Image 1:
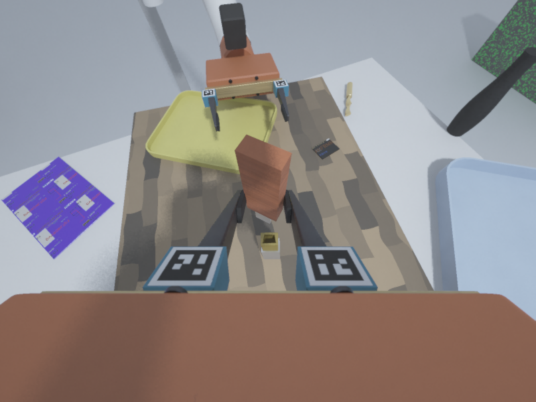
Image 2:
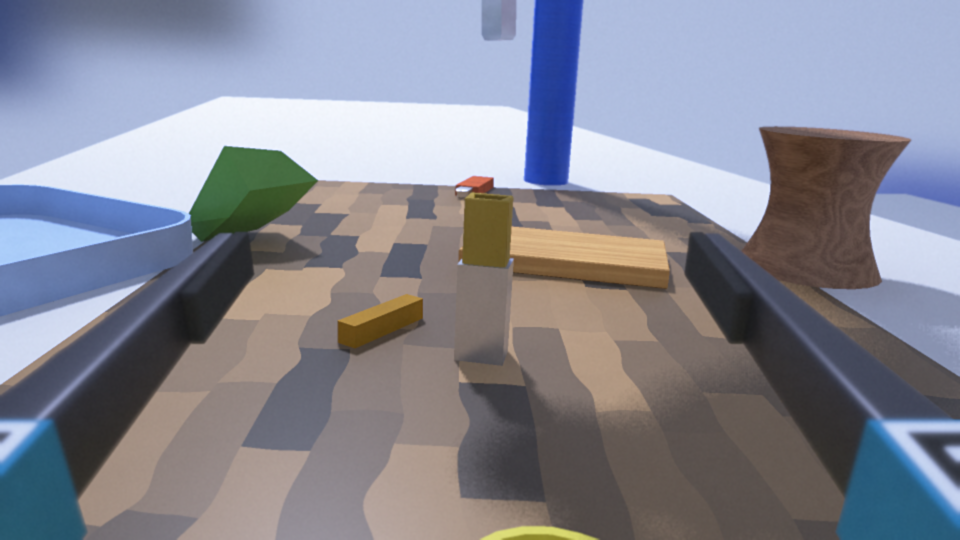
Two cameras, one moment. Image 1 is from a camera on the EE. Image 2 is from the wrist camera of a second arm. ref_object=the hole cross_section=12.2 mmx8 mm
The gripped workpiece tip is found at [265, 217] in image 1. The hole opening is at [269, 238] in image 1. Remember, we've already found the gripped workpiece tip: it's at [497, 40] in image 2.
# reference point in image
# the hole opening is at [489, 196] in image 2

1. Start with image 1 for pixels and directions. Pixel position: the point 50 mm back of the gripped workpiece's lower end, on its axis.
[264, 179]

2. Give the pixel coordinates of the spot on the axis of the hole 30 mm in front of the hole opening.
[267, 228]

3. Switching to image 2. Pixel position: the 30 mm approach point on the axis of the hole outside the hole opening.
[493, 111]

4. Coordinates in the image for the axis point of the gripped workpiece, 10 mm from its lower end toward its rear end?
[497, 8]

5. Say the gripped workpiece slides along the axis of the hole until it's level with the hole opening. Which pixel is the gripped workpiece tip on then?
[489, 196]

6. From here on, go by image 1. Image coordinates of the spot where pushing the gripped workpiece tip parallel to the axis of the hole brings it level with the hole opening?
[269, 238]

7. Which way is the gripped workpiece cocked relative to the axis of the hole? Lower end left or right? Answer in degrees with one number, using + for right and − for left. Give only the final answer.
-3

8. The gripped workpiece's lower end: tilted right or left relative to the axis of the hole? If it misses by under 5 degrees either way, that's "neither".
neither

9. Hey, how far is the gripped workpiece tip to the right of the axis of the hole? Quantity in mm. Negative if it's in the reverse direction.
0.0

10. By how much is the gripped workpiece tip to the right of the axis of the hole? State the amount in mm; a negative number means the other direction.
0.0

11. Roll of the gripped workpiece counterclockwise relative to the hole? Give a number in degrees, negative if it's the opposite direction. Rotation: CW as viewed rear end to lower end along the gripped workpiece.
-28

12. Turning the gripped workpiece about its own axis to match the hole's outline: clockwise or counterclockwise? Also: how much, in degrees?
counterclockwise, 28 degrees

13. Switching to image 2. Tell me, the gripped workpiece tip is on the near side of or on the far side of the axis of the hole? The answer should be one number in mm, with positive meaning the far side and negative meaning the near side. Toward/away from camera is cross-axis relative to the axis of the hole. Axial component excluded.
0.0
